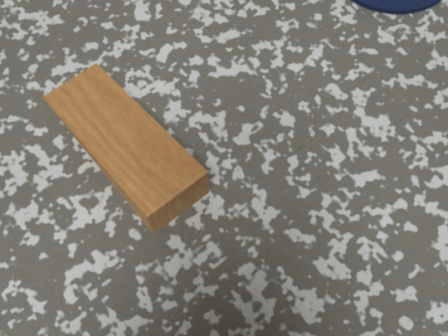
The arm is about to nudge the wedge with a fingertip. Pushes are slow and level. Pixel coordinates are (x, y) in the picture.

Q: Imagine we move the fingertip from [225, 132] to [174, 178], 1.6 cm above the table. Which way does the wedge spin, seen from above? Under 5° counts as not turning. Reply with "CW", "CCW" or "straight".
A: CW
